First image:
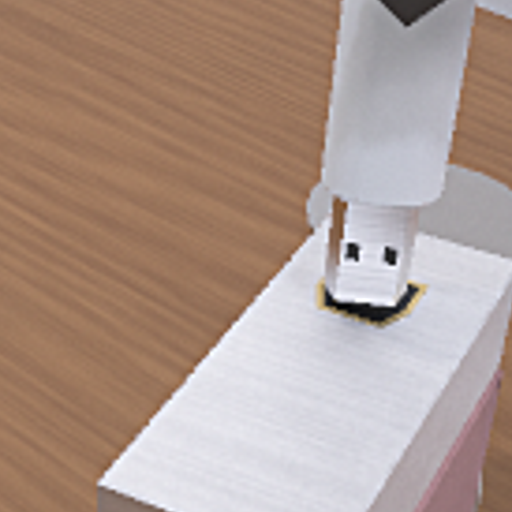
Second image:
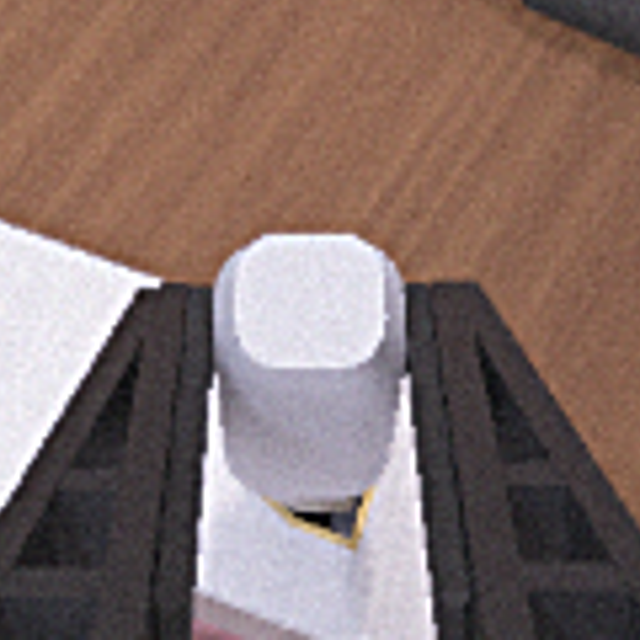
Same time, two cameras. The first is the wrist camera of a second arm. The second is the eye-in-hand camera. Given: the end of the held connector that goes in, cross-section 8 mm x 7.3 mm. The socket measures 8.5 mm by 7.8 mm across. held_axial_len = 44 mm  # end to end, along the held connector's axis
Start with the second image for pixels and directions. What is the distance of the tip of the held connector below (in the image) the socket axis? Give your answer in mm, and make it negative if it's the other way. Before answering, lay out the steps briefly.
Tip at (305, 456), socket at (322, 466)
Gap along the axis ≈ 2.0 mm
Pushed straight in, it lands at (306, 462)
Its miss has a component of 4.2 px toward the top of the picture
Scale that way ≈ 13.6 px/mm
Offset = 4.2 / 13.6 = 0.3 mm
So: -0.3
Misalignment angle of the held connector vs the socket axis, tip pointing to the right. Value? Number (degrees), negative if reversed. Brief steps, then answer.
Tip at (305, 456)
30 mm back along its center line: (308, 356)
If it were straight, that would be at (297, 351)
The difference has a component of 11.1 px to the right
At about 14.42 px/mm, that's 11.1 / 14.42 = 0.8 mm
Its back end leans asin(0.8 / 30) = 2° that way, so its tip points to the left
So: -2
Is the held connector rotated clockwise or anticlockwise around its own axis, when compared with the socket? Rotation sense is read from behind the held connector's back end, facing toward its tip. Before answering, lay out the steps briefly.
Across its tip, its midline runs from (260, 456) to (351, 455)
Matched to the socket, that would run from (263, 439) to (349, 472)
So it's rolled about 20° anticlockwise
So: anticlockwise
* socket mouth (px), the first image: (366, 294)
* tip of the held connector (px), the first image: (364, 284)
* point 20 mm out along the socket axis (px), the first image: (391, 112)
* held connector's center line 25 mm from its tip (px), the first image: (401, 42)
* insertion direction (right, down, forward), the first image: [-0.03, 0.78, 0.62]
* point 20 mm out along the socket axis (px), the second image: (318, 401)
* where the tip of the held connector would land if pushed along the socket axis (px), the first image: (362, 301)
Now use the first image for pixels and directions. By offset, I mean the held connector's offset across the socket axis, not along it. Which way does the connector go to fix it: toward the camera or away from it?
Away from the camera, 1.3 mm.
